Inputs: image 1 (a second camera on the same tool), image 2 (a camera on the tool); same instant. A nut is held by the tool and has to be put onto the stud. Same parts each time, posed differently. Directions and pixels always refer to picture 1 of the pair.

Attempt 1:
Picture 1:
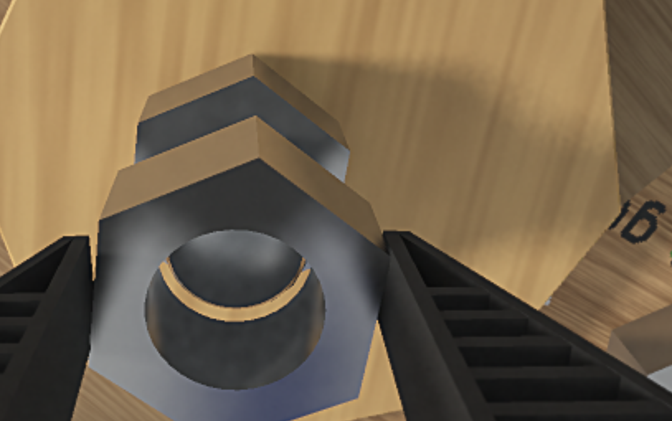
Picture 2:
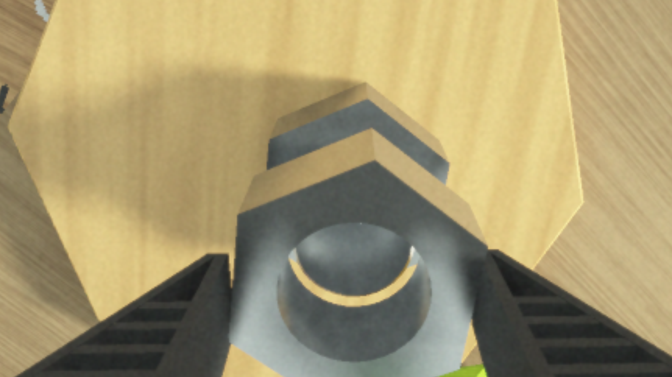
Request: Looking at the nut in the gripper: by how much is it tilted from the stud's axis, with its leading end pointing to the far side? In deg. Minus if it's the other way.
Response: 0
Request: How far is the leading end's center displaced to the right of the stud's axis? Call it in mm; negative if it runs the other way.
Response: -0.1
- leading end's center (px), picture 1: [235, 252]
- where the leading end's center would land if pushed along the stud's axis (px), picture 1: [235, 247]
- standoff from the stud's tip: 2.0 mm

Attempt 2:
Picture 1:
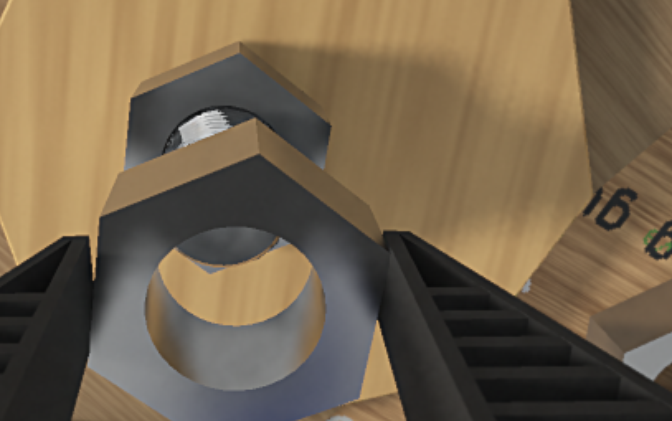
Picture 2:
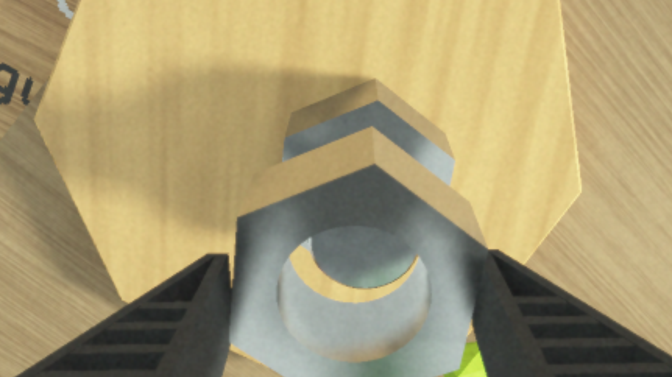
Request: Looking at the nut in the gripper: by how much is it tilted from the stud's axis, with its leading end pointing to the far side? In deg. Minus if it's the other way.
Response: -2
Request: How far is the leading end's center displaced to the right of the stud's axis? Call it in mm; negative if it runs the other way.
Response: 2.3
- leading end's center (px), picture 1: [235, 255]
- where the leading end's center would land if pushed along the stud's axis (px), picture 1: [235, 232]
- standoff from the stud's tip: 11.5 mm

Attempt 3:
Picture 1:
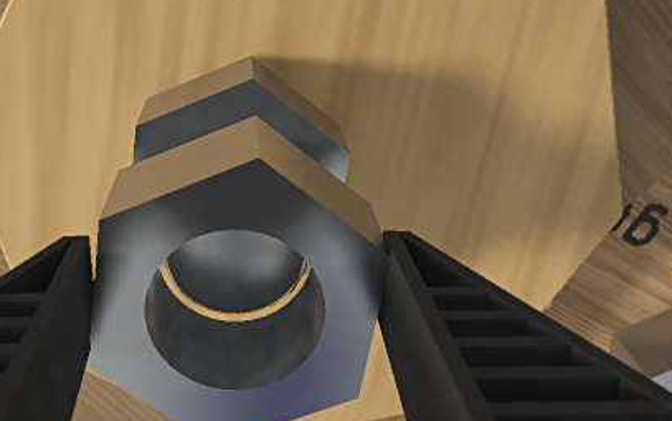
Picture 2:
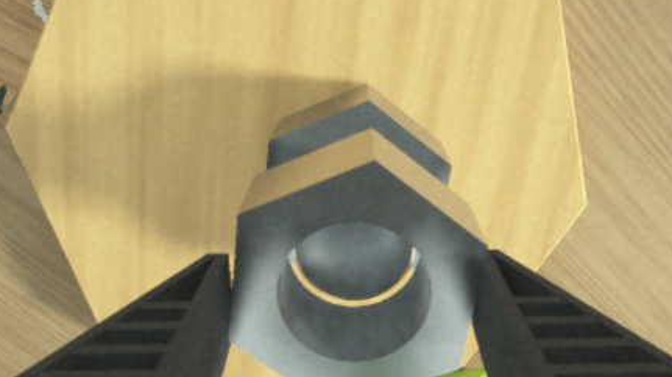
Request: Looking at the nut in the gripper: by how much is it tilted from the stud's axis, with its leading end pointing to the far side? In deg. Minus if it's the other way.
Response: 0
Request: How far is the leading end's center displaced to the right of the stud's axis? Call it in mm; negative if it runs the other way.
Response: 0.0
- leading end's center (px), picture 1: [235, 252]
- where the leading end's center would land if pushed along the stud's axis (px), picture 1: [235, 252]
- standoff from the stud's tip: 0.2 mm

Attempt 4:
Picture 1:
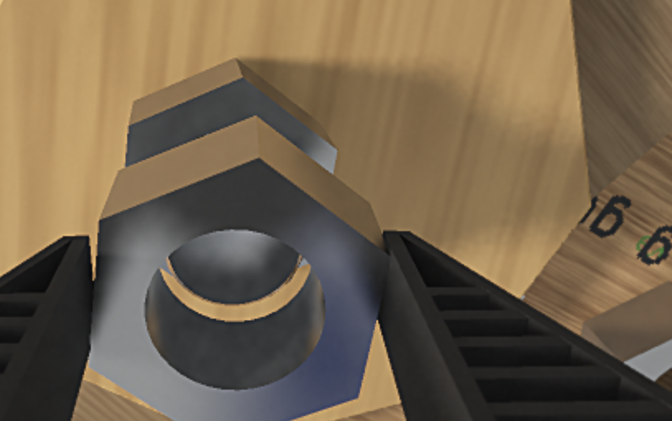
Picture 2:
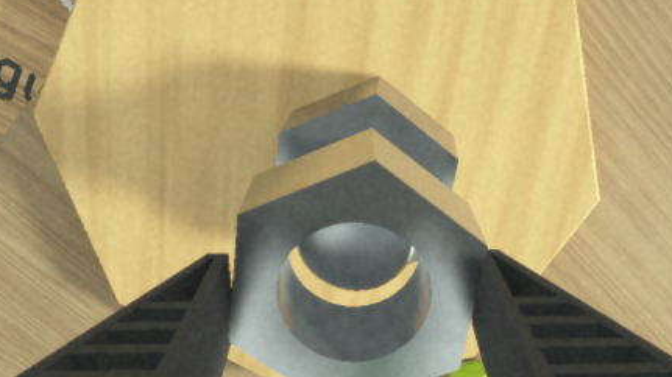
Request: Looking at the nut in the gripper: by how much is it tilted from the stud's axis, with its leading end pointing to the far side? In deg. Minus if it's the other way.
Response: -1
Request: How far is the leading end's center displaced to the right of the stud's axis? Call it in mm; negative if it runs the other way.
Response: -0.1
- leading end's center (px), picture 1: [235, 252]
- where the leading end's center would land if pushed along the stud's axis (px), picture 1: [233, 243]
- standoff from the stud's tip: 3.8 mm

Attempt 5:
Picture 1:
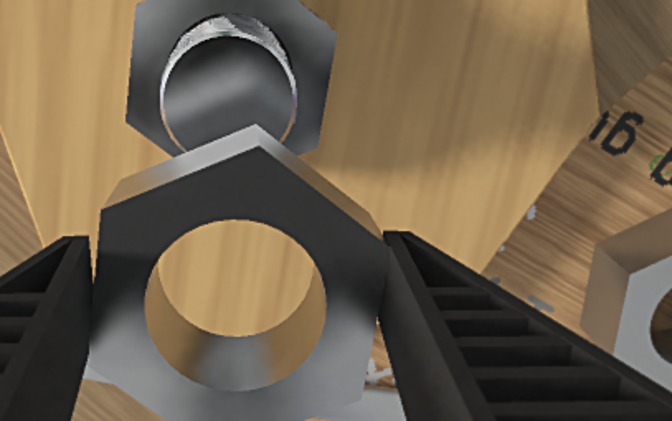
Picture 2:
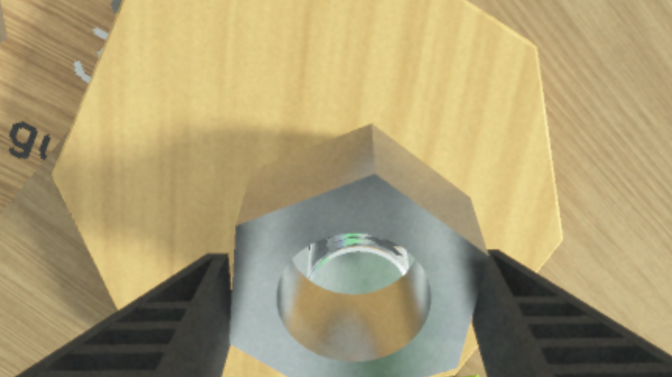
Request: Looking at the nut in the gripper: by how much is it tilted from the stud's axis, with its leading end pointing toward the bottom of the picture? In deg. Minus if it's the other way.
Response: 4
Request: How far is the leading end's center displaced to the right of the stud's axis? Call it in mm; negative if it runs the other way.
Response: 1.3
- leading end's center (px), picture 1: [235, 264]
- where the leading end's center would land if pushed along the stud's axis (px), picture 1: [235, 227]
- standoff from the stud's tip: 17.8 mm

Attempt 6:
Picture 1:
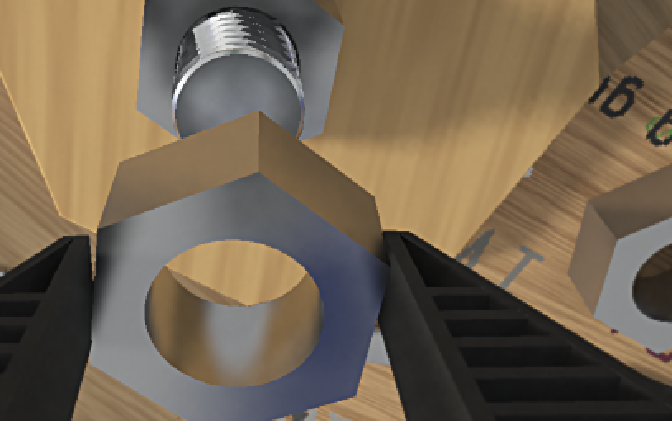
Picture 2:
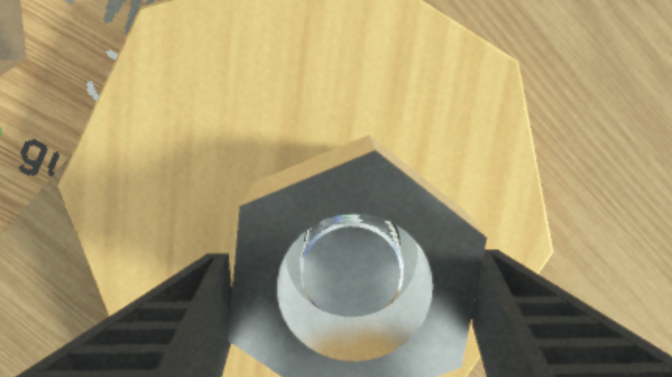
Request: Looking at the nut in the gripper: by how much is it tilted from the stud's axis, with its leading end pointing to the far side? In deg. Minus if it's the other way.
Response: 0
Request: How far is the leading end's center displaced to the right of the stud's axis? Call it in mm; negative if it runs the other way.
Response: -0.2
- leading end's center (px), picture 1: [237, 242]
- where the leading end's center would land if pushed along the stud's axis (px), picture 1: [237, 174]
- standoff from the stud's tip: 24.2 mm
